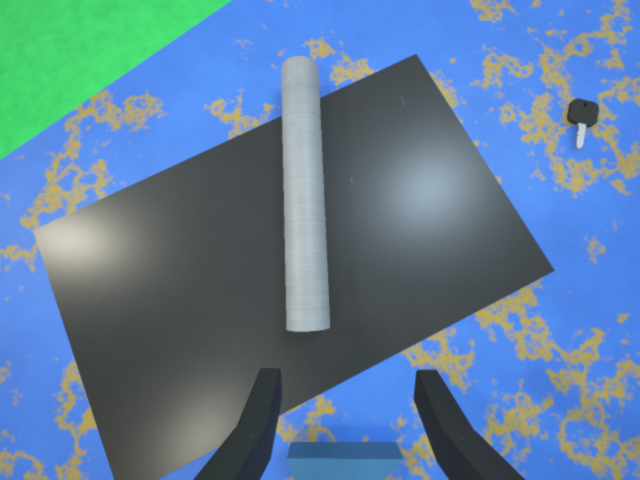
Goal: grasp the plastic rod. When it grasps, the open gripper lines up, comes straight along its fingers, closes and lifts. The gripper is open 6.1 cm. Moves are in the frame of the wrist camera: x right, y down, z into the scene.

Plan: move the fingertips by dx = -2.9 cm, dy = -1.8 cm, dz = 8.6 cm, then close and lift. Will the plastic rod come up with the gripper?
Yes

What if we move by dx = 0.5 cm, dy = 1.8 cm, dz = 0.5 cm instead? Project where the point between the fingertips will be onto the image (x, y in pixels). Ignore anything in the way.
[356, 417]

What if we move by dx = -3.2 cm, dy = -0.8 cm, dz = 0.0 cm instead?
[278, 367]

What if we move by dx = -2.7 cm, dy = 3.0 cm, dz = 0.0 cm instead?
[288, 450]

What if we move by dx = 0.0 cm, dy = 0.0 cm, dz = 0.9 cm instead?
[346, 375]
